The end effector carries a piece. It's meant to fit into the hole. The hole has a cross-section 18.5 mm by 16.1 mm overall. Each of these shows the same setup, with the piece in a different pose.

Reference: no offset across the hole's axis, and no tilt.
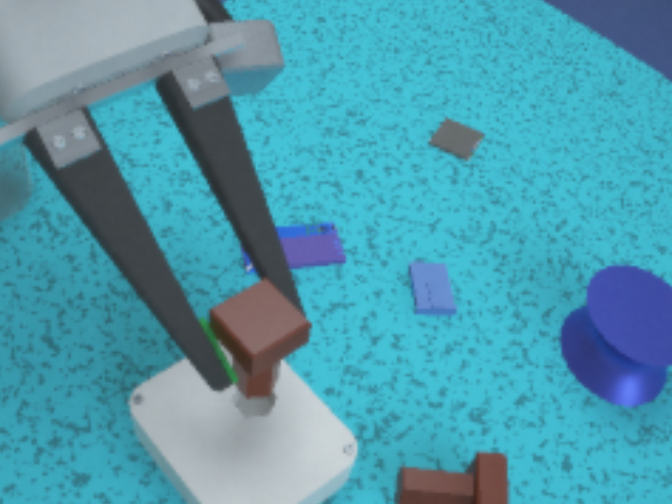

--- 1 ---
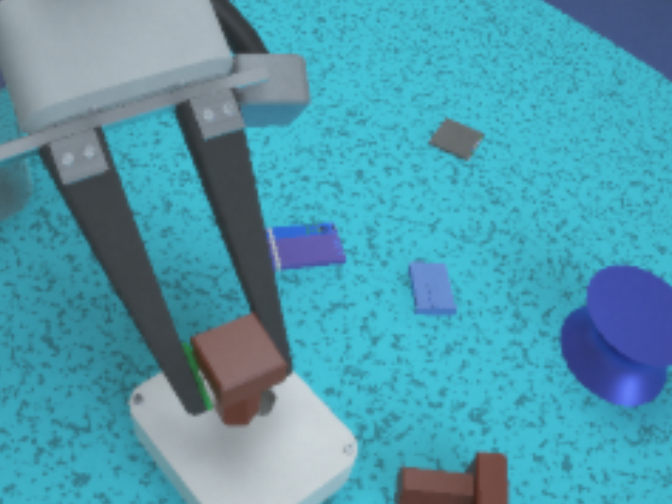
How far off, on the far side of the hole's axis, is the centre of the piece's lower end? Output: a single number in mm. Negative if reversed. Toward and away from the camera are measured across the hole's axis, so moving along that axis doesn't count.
-5.8
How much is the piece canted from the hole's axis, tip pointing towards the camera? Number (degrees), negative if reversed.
0
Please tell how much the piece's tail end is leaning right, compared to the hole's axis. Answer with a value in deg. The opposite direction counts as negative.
0
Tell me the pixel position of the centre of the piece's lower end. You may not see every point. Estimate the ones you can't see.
(236, 408)
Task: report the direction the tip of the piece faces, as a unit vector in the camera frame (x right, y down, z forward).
[-0.05, 0.57, 0.82]

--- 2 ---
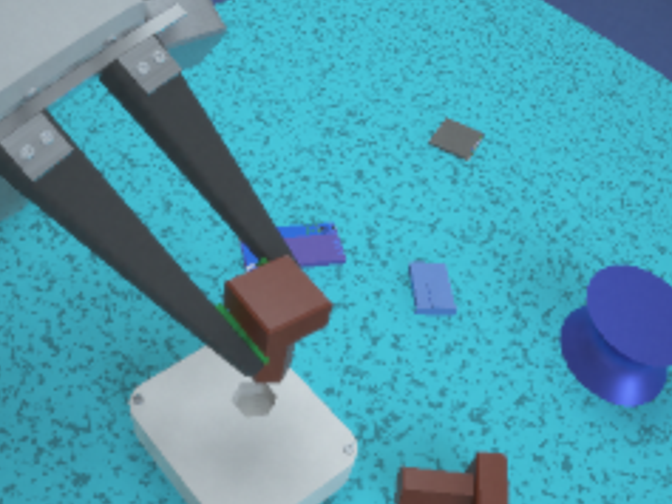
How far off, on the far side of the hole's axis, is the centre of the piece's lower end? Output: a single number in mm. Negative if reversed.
-3.7
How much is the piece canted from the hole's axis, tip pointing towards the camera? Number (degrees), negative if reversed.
2
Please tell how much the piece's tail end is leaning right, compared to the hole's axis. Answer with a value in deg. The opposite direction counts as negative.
3
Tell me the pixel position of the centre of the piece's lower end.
(266, 366)
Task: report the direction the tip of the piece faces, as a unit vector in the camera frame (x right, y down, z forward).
[-0.10, 0.61, 0.79]

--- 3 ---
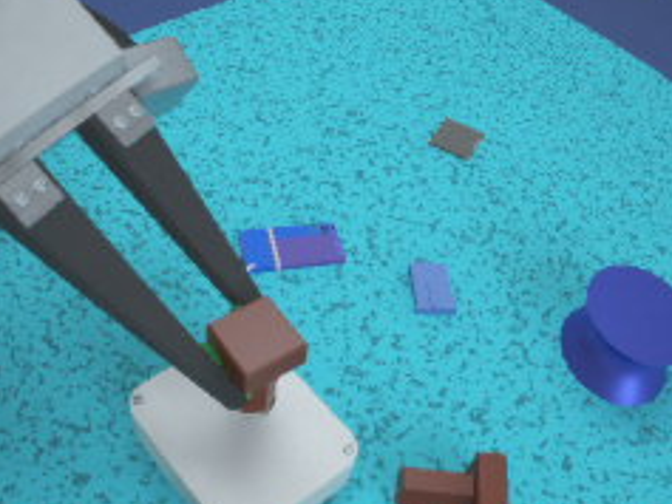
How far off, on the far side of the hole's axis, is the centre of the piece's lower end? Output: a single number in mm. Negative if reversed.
-5.3
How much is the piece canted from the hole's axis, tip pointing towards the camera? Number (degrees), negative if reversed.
-1
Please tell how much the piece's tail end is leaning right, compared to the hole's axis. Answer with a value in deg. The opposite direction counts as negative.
0
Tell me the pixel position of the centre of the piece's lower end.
(252, 395)
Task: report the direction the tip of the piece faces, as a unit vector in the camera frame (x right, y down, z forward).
[-0.06, 0.56, 0.83]

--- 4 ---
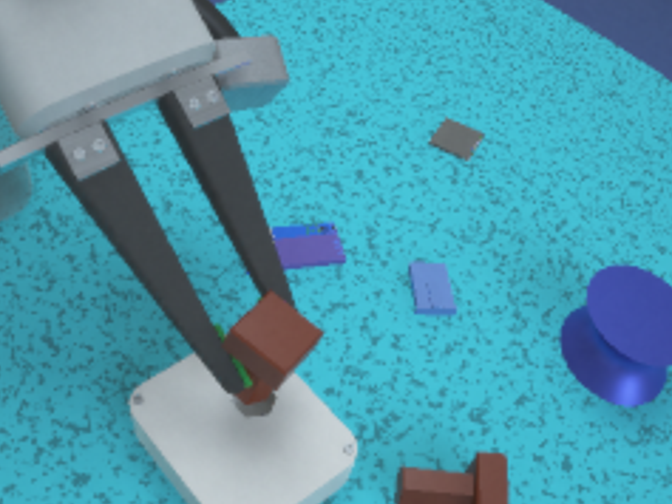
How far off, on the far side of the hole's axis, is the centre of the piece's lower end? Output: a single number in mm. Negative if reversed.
2.6
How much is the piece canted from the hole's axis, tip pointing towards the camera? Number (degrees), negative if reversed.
-2
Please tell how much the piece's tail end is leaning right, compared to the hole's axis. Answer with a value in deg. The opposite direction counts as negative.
13
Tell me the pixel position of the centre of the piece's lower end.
(248, 386)
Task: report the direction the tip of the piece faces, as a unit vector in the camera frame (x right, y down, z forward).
[-0.27, 0.52, 0.81]

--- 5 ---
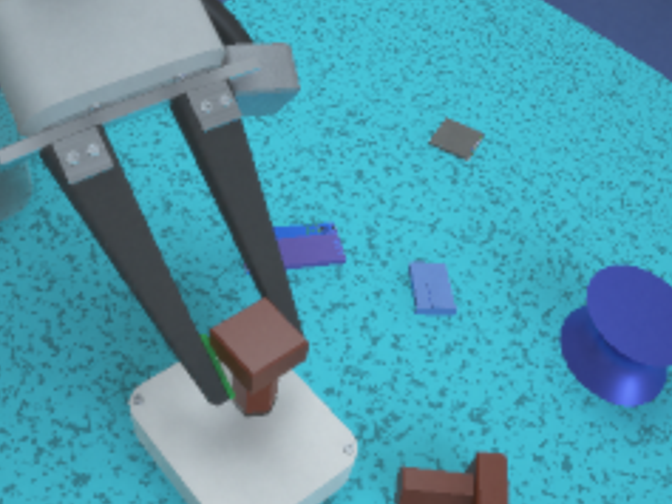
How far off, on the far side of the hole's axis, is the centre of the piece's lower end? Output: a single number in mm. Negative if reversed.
-0.1
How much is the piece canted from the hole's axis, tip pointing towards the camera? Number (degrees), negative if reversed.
0
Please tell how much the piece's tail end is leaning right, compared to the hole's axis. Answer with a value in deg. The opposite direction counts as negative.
0
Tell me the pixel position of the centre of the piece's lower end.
(254, 395)
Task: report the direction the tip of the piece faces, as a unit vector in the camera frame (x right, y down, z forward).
[-0.05, 0.57, 0.82]
